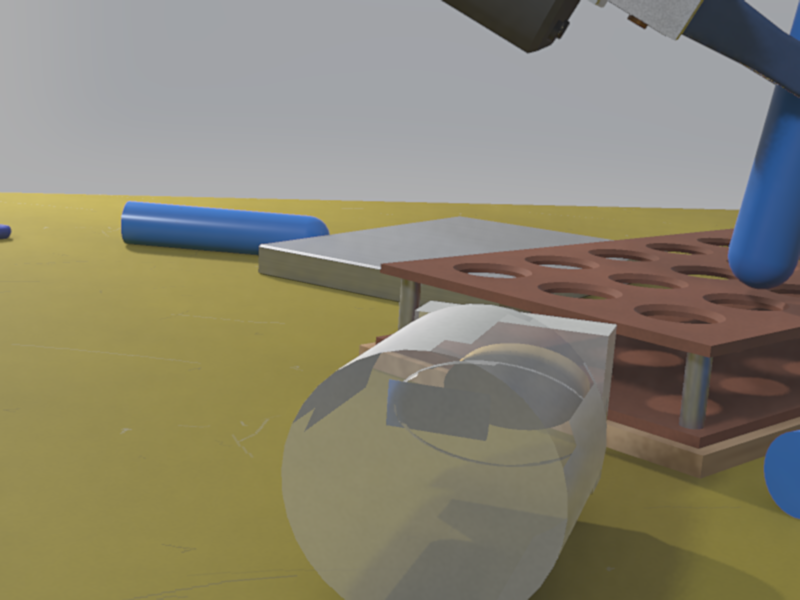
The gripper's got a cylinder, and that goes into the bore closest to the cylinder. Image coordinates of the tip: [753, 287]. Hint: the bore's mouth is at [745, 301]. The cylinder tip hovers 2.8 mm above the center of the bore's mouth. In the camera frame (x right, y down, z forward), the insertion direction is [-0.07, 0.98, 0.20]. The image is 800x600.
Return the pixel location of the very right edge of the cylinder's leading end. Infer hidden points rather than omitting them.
[760, 289]
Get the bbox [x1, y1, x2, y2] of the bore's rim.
[708, 294, 783, 309]
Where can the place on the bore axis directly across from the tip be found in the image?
[747, 289]
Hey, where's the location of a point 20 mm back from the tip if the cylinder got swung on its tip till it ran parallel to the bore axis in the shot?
[764, 201]
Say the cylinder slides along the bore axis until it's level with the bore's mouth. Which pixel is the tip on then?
[752, 299]
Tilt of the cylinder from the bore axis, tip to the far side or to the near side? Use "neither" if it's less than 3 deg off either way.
neither
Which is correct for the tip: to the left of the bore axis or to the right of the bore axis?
right
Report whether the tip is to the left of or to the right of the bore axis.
right
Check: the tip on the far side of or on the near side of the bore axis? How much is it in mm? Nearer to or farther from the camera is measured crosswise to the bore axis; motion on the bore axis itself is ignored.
far side, 4 mm
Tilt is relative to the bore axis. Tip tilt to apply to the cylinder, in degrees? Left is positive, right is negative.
-8.6°
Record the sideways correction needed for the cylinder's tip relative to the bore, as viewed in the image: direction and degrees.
Right, 8.6°
